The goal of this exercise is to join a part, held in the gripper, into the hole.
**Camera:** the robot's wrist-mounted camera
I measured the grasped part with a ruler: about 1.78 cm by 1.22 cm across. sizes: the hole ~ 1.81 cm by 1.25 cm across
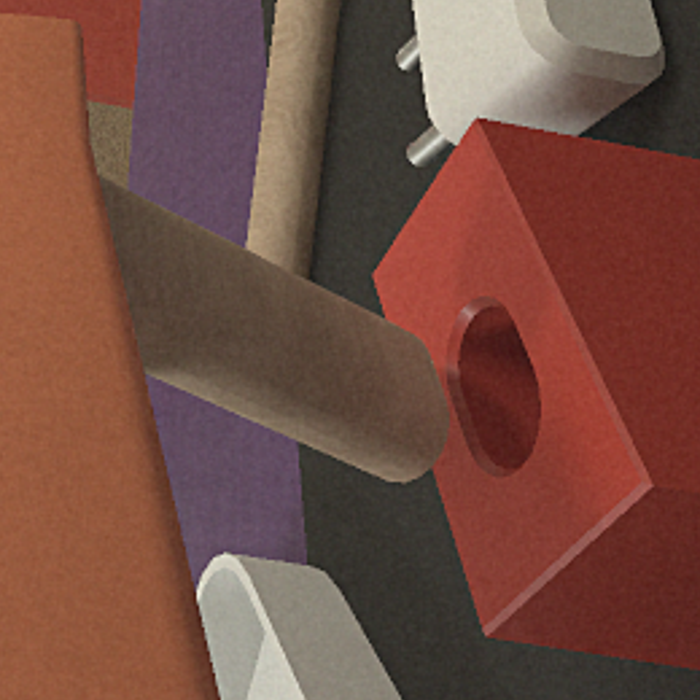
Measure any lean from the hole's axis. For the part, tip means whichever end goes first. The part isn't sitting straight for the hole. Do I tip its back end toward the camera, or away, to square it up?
Away

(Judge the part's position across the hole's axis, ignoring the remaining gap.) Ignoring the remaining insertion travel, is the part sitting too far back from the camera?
Yes.

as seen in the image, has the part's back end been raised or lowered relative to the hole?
it's been raised.

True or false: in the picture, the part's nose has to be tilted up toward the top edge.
True

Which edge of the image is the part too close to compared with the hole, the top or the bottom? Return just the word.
bottom

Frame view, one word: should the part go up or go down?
up
